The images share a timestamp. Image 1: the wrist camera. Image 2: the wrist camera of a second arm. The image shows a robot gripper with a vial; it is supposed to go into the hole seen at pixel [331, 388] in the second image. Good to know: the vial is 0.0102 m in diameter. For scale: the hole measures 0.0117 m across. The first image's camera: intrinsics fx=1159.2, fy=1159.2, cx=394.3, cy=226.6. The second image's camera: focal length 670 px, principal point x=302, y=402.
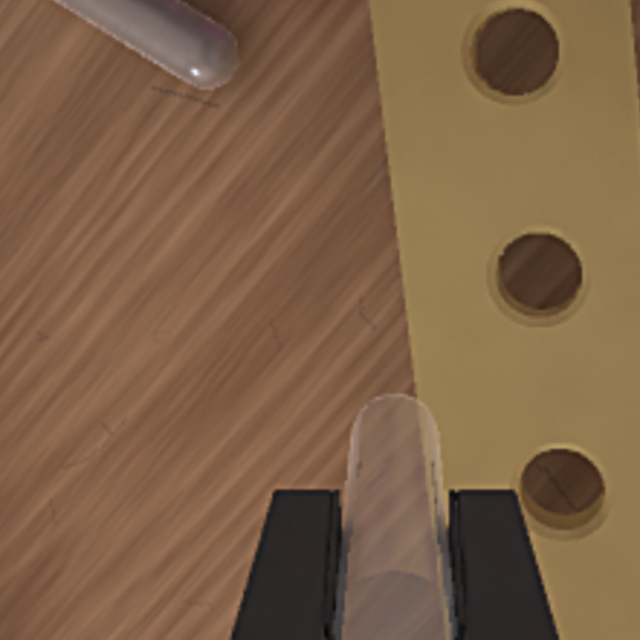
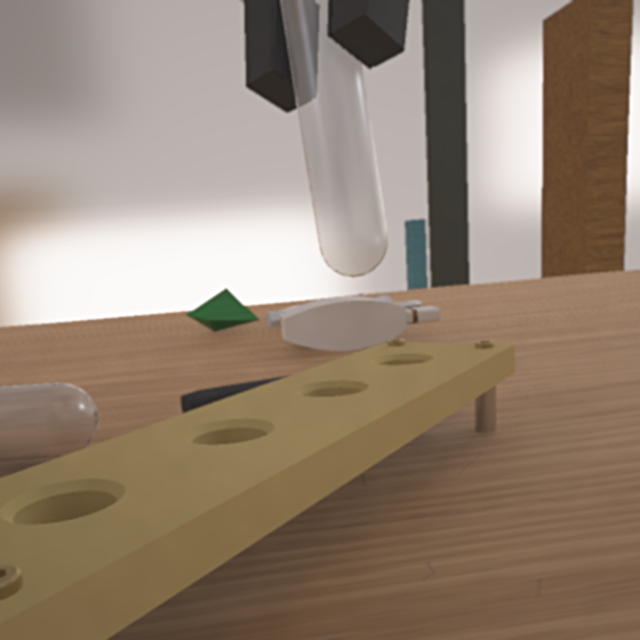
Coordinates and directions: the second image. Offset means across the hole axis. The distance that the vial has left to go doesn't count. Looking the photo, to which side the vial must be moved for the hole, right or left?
Left
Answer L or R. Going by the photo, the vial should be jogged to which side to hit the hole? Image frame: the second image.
L
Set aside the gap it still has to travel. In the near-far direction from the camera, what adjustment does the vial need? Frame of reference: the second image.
Move it farther from the camera.
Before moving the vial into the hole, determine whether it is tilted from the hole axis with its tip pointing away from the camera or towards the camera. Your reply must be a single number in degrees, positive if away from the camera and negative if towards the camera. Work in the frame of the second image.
-10
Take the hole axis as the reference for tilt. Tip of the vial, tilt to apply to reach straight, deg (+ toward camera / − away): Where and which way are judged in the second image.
-10°
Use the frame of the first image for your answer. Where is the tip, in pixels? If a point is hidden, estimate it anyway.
x=394, y=421
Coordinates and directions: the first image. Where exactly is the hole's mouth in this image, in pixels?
x=561, y=492
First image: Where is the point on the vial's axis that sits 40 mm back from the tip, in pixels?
x=394, y=596
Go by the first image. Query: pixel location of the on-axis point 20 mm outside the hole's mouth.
x=554, y=551
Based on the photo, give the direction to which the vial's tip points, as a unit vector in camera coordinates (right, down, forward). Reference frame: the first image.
[0.00, -0.21, 0.98]
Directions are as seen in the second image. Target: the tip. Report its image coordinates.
x=358, y=275
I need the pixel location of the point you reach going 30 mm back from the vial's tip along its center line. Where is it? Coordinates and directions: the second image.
x=326, y=68
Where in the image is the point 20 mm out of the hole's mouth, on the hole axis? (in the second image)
x=324, y=281
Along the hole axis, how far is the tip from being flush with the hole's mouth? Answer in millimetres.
21.8 mm
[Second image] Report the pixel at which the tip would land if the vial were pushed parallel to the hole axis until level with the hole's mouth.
x=366, y=419
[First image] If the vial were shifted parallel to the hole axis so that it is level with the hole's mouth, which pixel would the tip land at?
x=423, y=375
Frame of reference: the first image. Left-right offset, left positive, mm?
22.9 mm
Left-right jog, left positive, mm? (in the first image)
-22.9 mm
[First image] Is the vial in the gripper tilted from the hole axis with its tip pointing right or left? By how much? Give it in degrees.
Left, 11°
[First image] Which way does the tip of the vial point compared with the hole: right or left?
Left
